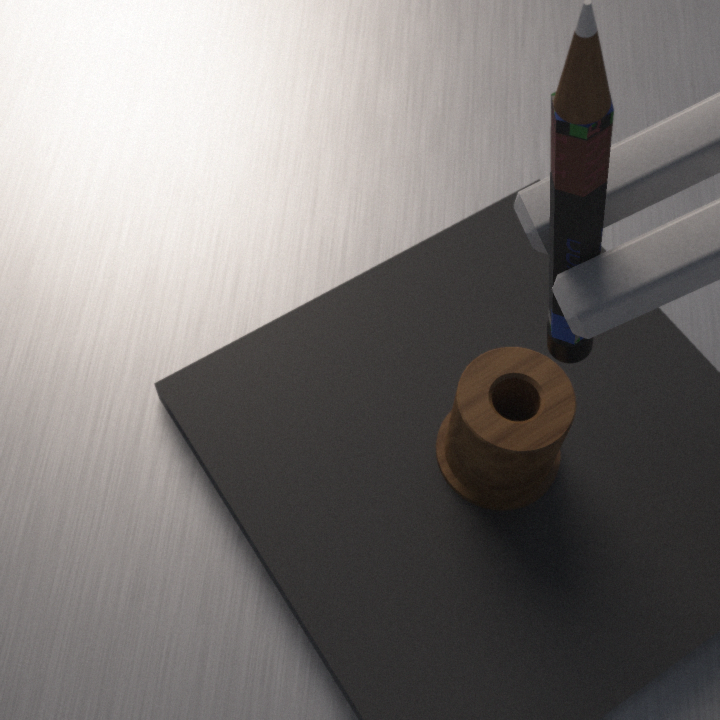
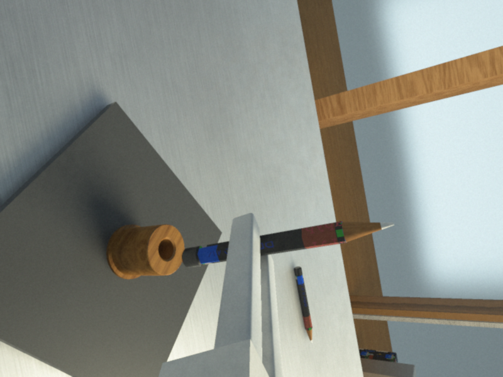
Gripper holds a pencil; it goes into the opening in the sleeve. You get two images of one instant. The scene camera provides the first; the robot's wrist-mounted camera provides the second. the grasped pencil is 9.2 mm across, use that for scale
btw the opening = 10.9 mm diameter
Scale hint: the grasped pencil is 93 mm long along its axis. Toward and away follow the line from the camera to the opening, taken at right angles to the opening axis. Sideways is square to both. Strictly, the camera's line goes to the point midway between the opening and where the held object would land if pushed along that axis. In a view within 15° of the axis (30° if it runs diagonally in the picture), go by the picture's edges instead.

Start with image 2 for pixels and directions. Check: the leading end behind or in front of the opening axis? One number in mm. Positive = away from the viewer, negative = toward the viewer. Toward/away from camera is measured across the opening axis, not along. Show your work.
Image 2: leading end at (186, 258), opening at (167, 249)
Image 1: leading end at (569, 345), opening at (516, 397)
Let g be the gap along the axis, d the offset away from image 2's camera, and s the offset downward in image 2
s ≈ 4.8 mm
In image 2 it looks 8.6 mm out along the axis: 0.69 g + 0.72 d - 0.01 s = 8.6
In image 1 it looks 6.5 mm across the axis (right is positive): -1.0 d - 0.03 s = 6.5
Solving: g = 19.5 mm, d = -6.6 mm
Final answer: -6.6
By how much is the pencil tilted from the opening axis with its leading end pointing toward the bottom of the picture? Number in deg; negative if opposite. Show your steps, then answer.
Leading end at (186, 258)
50 mm back along its center line: (286, 241)
If it were straight, that would be at (280, 254)
The difference has a component of 12.6 px toward the top of the picture
At about 2.49 px/mm, that's 12.6 / 2.49 = 5.1 mm
Its back end leans asin(5.1 / 50) = 6° that way, so its leading end points toward the bottom of the picture
Final answer: 6
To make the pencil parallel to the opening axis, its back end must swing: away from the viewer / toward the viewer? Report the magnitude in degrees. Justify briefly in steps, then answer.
Leading end at (186, 258)
50 mm back along its center line: (286, 241)
If it were straight, that would be at (280, 254)
The difference has a component of 8.9 px away from the viewer
At about 1.1 px/mm, that's 8.9 / 1.1 = 8.1 mm
Its back end leans asin(8.1 / 50) = 9° that way, so its leading end points toward the viewer
Final answer: Toward, 9°
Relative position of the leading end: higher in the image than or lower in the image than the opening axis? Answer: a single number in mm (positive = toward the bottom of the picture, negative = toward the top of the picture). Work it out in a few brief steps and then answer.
Leading end at (186, 258), opening at (167, 249)
Gap along the axis ≈ 19.4 mm
Pushed straight in, it lands at (157, 259)
Its miss has a component of 9.4 px toward the bottom of the picture
Scale that way ≈ 1.98 px/mm
Offset = 9.4 / 1.98 = 4.7 mm
Final answer: 4.7
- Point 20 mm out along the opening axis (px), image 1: (532, 353)
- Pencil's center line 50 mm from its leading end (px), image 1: (577, 203)
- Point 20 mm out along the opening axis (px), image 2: (196, 247)
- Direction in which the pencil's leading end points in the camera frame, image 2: [-0.91, 0.21, 0.35]
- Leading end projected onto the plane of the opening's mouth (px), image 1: (551, 389)
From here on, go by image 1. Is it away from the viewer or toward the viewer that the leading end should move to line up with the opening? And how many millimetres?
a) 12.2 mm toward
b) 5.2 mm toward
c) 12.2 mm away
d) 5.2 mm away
b
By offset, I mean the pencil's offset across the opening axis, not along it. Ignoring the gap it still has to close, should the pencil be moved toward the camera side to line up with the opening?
Yes
